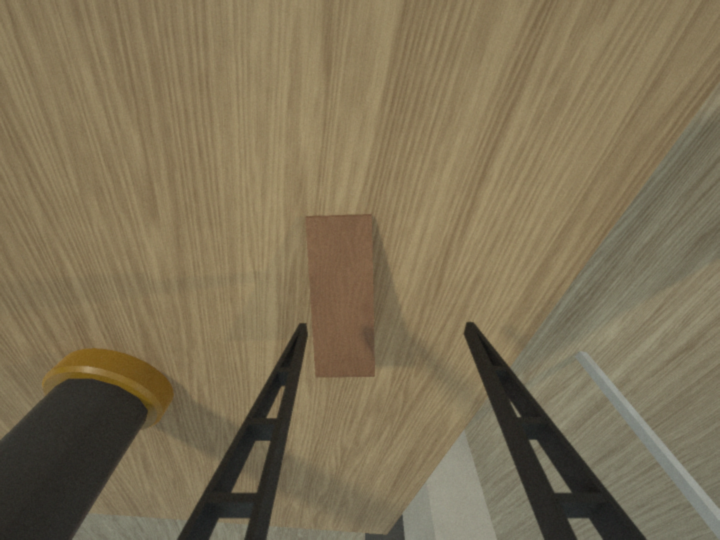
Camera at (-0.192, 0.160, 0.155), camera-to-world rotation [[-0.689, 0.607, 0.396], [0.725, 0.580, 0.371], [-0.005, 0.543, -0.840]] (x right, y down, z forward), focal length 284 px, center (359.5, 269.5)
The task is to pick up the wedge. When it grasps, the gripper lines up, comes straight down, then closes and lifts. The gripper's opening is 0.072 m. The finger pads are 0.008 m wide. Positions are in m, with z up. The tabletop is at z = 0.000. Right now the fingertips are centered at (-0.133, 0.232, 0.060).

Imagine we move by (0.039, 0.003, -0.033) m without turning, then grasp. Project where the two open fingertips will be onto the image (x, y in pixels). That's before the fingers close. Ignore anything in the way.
(280, 327) and (398, 326)

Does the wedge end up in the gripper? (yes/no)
yes

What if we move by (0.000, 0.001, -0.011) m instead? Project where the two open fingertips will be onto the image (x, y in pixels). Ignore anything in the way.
(313, 314) and (459, 313)
